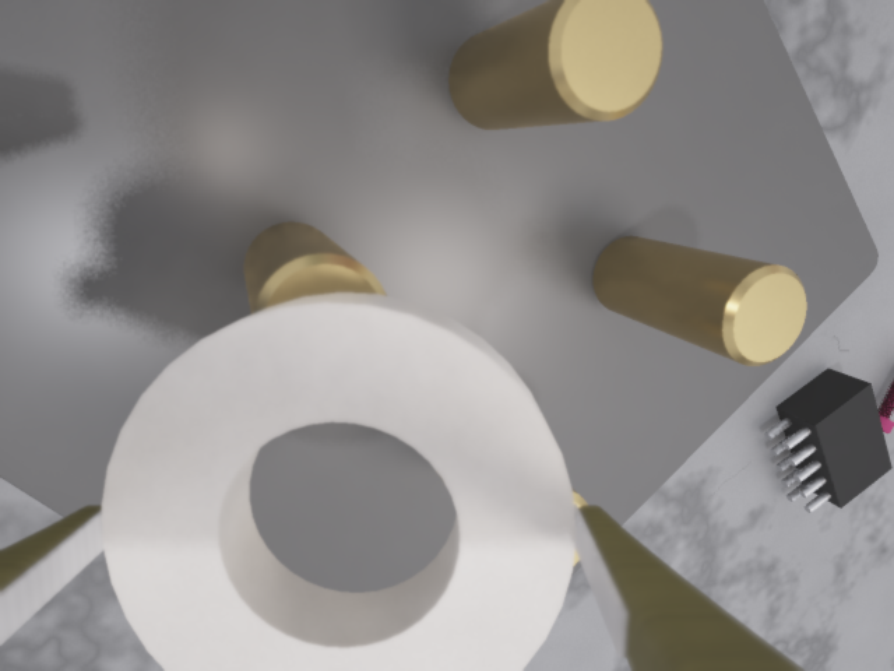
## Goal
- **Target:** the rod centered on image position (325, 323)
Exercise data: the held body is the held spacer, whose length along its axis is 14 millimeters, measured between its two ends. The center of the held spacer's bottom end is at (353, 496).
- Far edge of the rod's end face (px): (348, 374)
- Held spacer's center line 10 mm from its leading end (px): (343, 525)
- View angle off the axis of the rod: 17°
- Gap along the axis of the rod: 13 mm
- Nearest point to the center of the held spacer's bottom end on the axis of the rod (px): (338, 344)
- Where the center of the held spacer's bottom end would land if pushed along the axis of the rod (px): (340, 461)
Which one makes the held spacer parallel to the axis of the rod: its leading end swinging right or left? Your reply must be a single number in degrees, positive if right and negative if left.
-15
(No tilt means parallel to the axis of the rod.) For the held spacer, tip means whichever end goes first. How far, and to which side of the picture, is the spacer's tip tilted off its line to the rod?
15° to the right
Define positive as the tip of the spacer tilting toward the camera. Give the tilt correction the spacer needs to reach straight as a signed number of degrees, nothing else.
13
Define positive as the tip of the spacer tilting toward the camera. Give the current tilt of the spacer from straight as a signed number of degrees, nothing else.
-13
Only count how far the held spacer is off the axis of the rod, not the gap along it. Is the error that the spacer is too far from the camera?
Yes
